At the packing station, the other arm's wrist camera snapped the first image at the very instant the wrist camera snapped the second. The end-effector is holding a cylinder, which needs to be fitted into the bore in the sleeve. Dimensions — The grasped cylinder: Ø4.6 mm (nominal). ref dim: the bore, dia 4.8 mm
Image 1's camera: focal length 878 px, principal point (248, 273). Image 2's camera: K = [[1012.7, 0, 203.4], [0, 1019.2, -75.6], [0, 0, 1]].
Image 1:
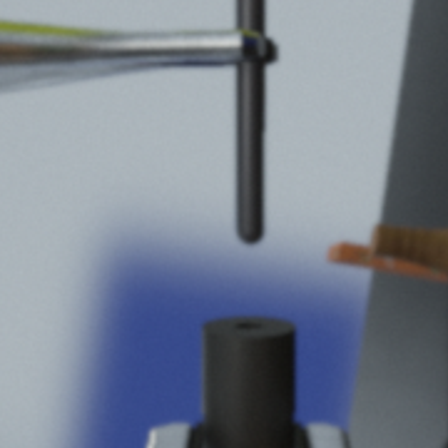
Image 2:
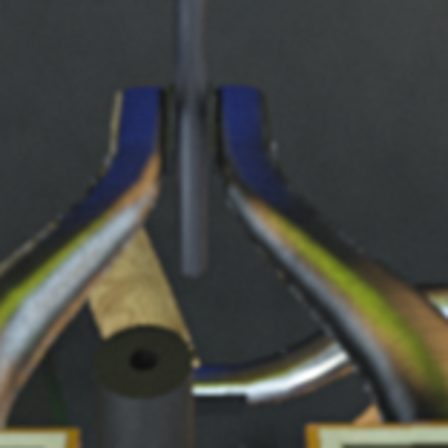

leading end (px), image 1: (250, 244)
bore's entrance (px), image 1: (248, 325)
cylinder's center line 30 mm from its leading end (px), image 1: (250, 46)
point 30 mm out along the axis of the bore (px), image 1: (248, 144)
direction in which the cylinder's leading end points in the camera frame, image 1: [0.00, 0.99, 0.16]
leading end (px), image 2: (191, 274)
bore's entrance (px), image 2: (143, 359)
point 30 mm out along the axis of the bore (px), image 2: (139, 196)
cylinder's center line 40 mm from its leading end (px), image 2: (190, 38)
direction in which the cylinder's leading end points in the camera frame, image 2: [0.00, 0.94, 0.34]
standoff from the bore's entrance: 14.7 mm
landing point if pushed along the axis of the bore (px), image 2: (192, 350)
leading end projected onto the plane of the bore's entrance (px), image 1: (250, 336)
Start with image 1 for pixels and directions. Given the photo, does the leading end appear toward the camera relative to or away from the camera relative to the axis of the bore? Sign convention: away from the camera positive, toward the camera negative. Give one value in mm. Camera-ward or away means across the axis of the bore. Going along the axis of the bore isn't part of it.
-7.9
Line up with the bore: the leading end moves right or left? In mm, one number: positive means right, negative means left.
-0.3
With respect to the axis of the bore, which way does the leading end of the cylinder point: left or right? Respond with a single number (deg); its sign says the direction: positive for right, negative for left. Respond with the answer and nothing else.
0.0
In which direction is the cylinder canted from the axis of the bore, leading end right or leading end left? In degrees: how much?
0.0°
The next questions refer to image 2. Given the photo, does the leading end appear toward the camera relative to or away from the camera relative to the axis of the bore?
away
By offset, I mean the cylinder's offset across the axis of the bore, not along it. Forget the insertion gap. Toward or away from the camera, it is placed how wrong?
Too far away from the camera
